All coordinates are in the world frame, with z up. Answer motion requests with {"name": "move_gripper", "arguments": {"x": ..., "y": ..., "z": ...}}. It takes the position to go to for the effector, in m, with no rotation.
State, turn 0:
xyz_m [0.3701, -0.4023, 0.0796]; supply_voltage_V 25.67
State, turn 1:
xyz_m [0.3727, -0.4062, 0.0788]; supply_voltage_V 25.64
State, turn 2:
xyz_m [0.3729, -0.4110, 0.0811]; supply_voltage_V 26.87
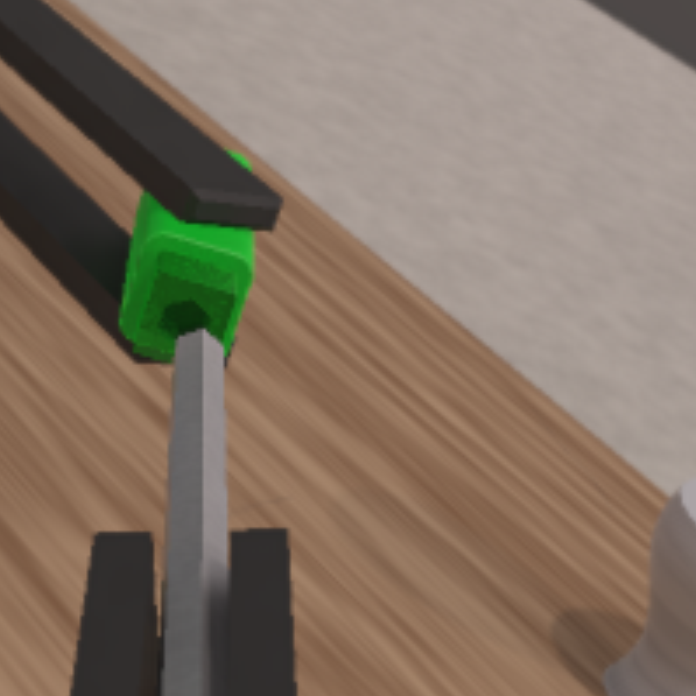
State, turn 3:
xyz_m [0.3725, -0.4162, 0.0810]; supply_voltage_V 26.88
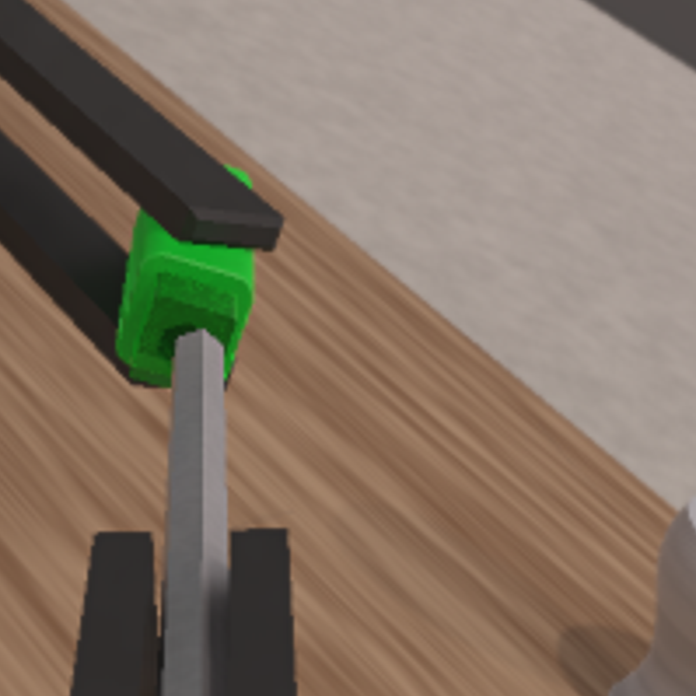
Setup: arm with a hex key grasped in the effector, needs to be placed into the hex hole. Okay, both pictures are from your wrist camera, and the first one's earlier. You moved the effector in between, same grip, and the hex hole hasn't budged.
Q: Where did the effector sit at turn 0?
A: [0.3701, -0.4023, 0.0796]
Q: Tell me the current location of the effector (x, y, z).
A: [0.3725, -0.4162, 0.0810]
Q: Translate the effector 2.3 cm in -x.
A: {"name": "move_gripper", "arguments": {"x": 0.3495, "y": -0.4162, "z": 0.0810}}
